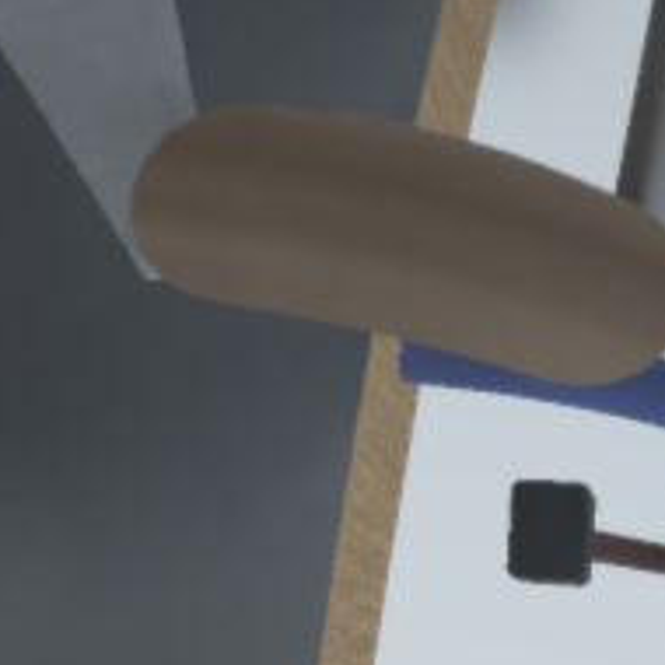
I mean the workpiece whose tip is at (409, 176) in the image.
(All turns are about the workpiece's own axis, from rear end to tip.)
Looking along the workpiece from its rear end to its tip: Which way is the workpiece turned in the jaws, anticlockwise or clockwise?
clockwise
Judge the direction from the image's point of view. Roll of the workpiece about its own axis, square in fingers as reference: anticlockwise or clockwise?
clockwise
